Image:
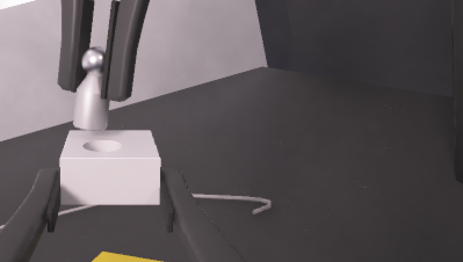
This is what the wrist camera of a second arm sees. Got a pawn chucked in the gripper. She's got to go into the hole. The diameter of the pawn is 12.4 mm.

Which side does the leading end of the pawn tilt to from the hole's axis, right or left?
left
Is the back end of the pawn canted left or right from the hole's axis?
right
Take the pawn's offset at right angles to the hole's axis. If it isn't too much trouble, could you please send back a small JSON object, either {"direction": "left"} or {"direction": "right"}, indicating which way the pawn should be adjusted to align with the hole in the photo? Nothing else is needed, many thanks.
{"direction": "right"}
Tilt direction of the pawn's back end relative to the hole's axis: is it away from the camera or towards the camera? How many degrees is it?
away, 2°
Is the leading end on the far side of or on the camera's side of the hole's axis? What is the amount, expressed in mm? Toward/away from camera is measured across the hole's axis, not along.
far side, 9.4 mm
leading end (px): (89, 126)
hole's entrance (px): (102, 145)
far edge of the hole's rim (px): (102, 140)
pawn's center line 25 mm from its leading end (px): (97, 58)
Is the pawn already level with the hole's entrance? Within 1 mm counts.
no
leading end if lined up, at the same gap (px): (102, 133)
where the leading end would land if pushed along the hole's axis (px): (90, 138)
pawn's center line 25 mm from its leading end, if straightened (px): (89, 58)
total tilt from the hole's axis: 7°
